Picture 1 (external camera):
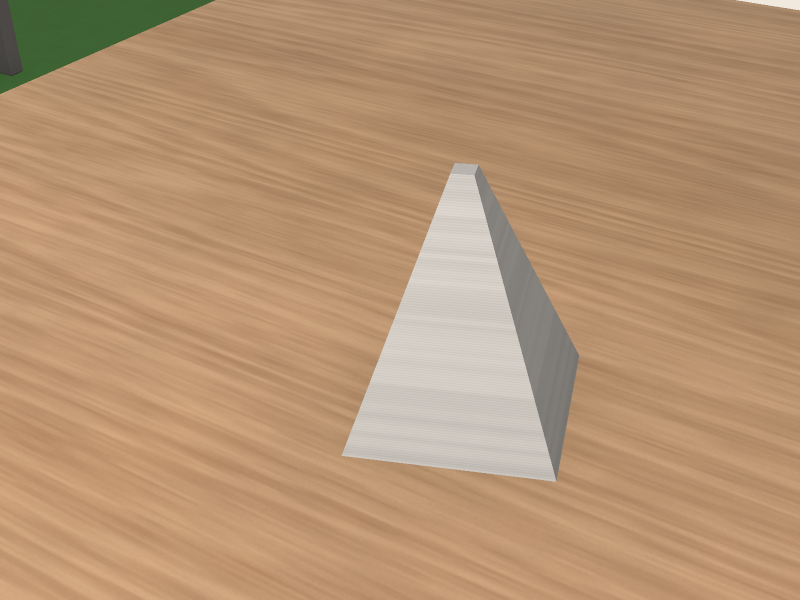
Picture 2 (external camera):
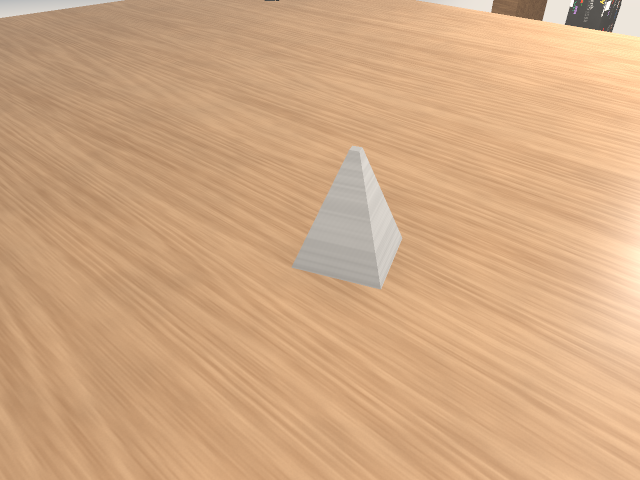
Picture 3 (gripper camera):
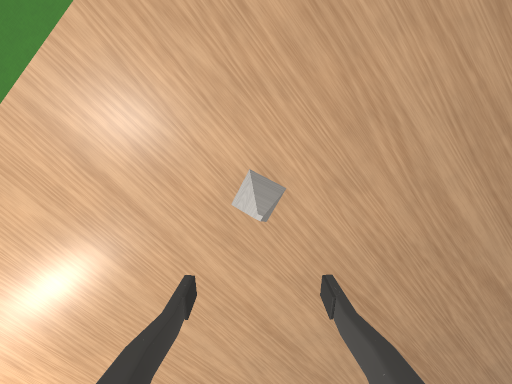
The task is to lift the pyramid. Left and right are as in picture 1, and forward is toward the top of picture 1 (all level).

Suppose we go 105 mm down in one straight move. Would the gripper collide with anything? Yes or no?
No
